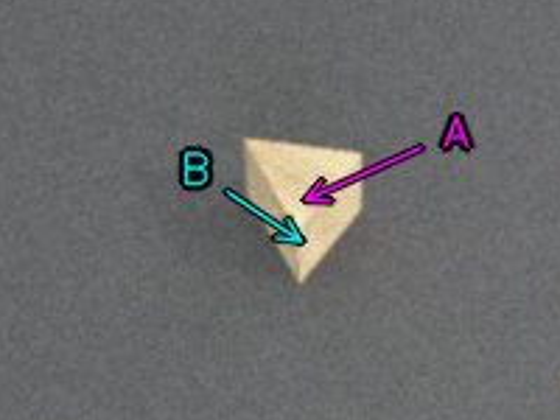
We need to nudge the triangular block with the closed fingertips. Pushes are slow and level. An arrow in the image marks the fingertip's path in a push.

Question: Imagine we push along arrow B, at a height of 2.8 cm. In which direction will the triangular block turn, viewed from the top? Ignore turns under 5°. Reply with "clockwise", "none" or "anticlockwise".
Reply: anticlockwise
